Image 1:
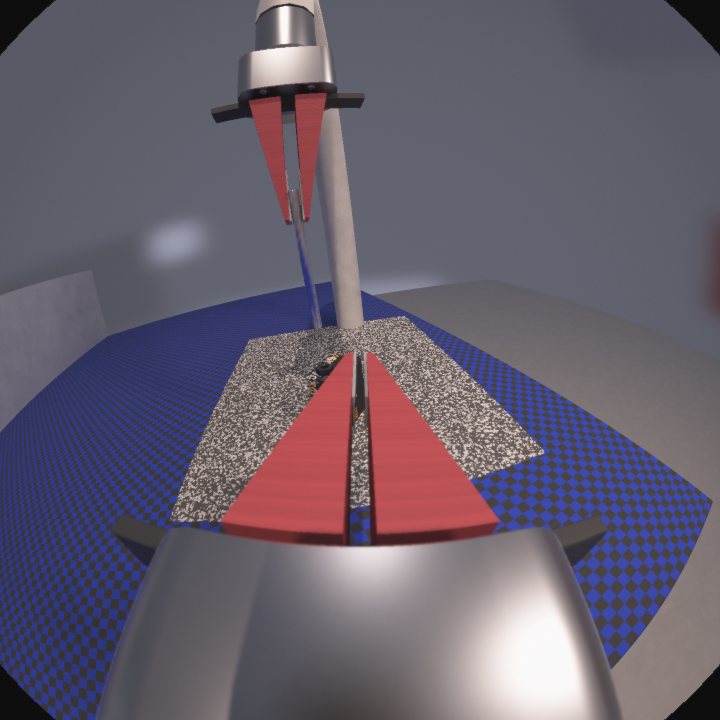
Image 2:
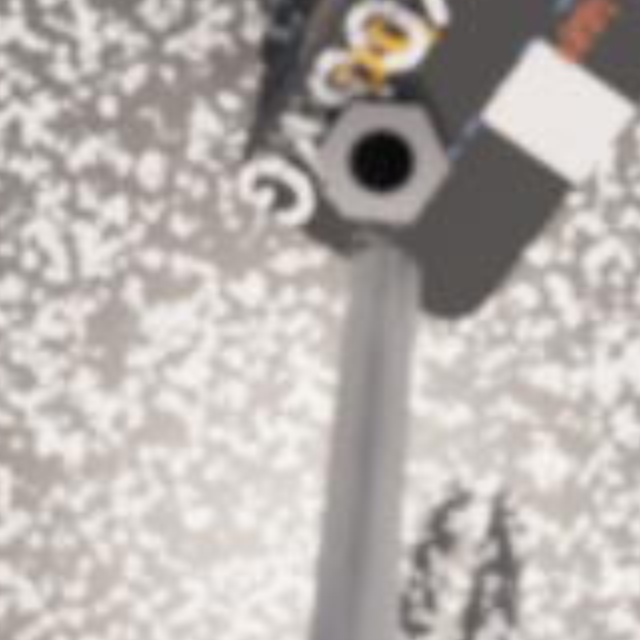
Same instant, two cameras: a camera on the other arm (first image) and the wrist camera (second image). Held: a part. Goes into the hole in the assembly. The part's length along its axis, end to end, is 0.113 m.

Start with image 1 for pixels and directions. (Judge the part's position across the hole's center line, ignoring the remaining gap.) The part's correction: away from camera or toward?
Away from the camera.
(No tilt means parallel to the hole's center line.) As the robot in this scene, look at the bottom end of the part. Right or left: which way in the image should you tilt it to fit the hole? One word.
left
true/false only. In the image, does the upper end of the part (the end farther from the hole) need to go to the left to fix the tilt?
false
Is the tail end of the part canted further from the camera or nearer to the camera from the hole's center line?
nearer
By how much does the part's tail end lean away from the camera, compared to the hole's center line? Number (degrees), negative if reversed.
-14
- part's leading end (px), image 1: [317, 326]
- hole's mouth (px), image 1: [324, 366]
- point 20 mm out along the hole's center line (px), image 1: [320, 346]
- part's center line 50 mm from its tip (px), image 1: [307, 271]
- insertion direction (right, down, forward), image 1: [0.10, 0.90, 0.42]
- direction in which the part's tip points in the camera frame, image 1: [0.09, 0.78, 0.62]
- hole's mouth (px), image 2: [381, 162]
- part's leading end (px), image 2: [383, 277]
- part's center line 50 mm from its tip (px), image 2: [358, 566]
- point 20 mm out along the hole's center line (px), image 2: [383, 198]
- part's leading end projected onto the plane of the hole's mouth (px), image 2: [381, 192]
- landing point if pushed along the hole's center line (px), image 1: [324, 368]
